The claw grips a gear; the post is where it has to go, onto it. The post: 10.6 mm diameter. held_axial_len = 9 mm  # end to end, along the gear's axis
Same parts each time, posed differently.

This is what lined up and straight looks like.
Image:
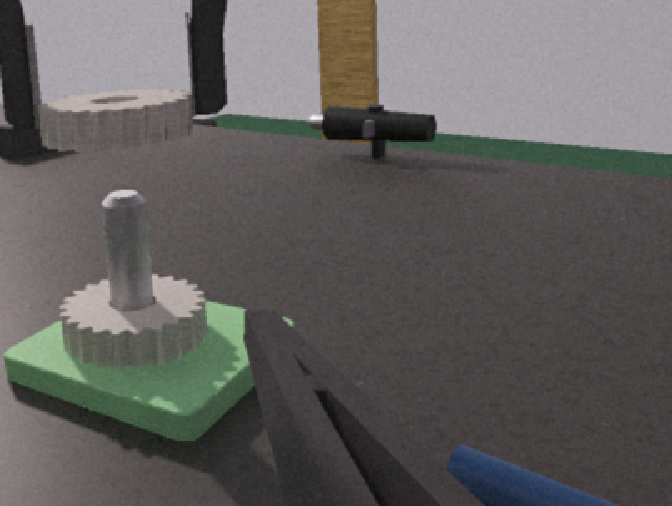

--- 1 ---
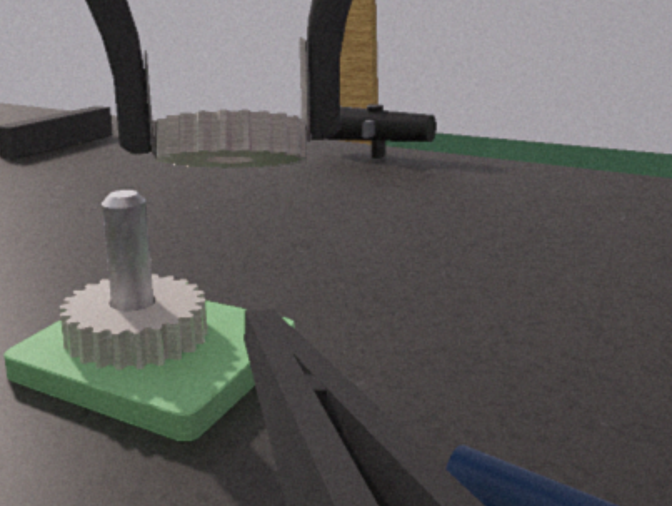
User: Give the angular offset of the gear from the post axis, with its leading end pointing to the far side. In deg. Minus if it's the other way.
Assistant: -19
